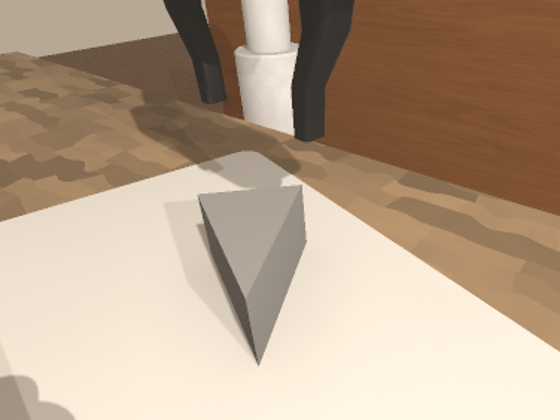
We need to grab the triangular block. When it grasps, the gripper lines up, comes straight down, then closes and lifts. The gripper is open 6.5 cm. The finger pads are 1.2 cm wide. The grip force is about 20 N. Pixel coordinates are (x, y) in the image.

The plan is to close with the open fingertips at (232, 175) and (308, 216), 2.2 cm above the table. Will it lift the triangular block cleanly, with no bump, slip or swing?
No.
